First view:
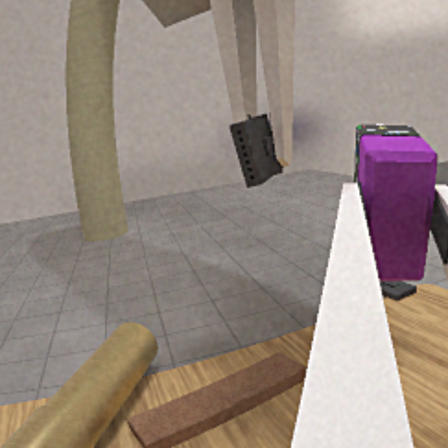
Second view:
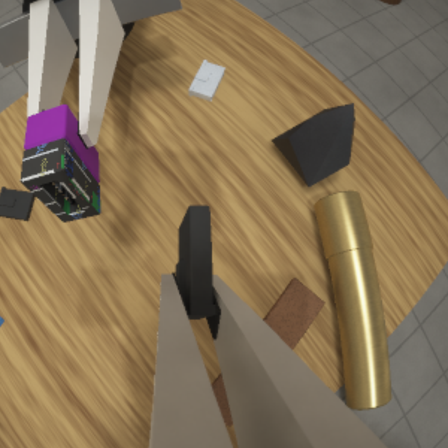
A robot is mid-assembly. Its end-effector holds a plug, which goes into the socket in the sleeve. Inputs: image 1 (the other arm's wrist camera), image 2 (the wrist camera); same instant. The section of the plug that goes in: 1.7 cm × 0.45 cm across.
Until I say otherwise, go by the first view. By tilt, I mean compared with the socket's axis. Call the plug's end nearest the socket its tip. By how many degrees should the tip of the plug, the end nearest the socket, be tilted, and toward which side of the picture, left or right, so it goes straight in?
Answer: 8.0° to the right
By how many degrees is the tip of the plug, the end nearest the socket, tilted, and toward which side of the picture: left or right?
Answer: 8.0° to the left
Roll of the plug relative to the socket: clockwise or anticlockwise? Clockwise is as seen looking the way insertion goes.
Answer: Clockwise
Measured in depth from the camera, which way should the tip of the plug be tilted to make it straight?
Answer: Away from the camera
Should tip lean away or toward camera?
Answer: away
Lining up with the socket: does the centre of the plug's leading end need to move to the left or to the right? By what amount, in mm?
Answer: Right, 33 mm
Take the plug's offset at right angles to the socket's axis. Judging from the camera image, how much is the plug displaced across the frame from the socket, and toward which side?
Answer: 33 mm toward the left
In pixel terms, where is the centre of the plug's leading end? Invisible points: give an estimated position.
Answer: (245, 154)
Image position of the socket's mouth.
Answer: (381, 179)
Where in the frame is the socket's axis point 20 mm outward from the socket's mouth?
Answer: (372, 156)
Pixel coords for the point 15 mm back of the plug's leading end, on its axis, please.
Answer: (260, 147)
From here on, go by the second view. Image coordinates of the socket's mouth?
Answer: (63, 199)
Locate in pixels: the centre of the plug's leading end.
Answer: (192, 218)
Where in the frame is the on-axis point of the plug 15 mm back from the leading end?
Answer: (194, 284)
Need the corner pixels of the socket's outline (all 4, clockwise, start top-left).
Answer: (38, 185), (57, 180), (85, 212), (68, 215)
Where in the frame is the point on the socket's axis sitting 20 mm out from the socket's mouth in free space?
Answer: (62, 269)
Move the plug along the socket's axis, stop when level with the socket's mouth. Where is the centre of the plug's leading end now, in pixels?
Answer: (183, 168)
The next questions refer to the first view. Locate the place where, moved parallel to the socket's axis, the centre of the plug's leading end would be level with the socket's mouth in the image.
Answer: (235, 170)
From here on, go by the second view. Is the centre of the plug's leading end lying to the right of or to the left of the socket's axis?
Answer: Right
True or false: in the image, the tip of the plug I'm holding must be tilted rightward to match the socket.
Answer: False
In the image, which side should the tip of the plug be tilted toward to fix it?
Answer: Left
